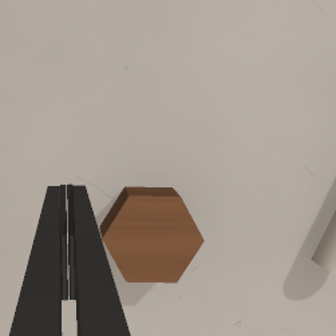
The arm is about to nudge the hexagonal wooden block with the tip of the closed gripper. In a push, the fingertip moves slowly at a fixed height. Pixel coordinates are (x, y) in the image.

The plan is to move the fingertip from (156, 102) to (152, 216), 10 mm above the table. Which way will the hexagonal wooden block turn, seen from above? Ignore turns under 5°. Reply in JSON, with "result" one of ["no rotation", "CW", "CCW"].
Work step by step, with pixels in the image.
In the image, it goes mostly down.
The center of mass is at (150, 233).
The push's line passes through the center of mass.
Pushing down, through the center of mass, slides it with almost no turn.
Answer: {"result": "no rotation"}
